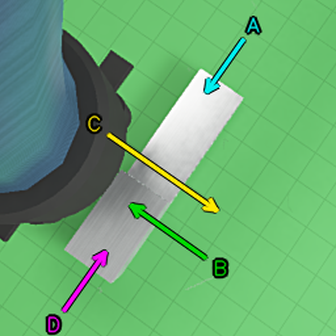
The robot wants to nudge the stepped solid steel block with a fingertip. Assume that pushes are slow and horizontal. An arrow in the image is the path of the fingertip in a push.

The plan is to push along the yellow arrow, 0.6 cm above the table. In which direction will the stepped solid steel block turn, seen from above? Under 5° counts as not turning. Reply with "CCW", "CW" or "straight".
CW
